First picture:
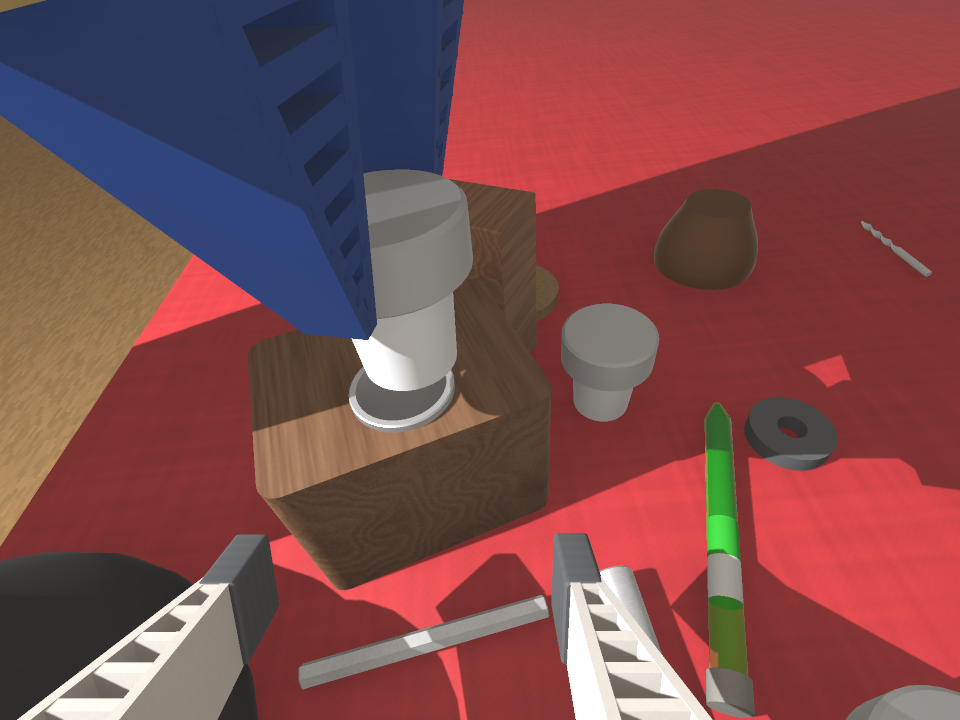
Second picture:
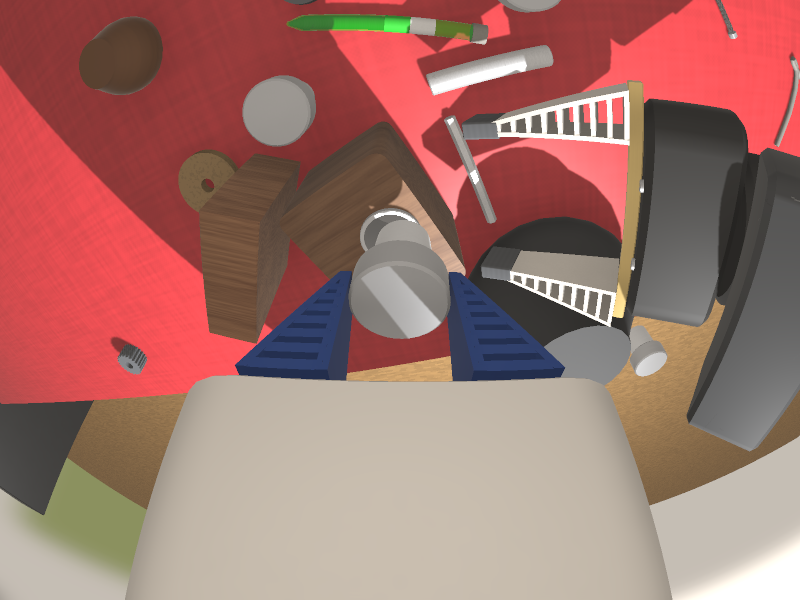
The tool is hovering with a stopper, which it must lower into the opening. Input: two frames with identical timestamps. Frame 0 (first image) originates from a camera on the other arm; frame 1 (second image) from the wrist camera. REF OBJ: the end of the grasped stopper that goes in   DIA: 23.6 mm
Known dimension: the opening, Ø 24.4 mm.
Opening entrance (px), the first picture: x=401, y=384
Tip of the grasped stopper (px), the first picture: x=411, y=357
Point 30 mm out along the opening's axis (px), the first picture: x=374, y=294
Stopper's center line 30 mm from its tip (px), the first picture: x=383, y=241
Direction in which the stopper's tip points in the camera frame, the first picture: [0.08, 0.73, 0.68]
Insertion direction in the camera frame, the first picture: [0.09, 0.70, 0.71]
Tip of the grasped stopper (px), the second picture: x=403, y=243
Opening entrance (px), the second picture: x=391, y=238
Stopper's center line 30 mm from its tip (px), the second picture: x=400, y=291
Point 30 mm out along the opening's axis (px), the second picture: x=388, y=279
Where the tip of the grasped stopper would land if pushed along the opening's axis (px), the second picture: x=403, y=223
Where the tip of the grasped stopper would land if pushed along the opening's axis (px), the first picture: x=423, y=403
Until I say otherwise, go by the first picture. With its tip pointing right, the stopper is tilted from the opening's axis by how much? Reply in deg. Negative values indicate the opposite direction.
-1
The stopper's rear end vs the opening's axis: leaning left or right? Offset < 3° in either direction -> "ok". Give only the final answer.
ok
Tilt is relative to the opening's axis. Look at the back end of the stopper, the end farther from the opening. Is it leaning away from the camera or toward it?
Away
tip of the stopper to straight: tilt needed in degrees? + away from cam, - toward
+2°
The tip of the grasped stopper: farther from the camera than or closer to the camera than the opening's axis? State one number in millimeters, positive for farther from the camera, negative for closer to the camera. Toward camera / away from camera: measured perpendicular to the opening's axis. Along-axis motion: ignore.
-8.7
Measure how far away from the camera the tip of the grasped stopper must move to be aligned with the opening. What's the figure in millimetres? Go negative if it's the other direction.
8.7
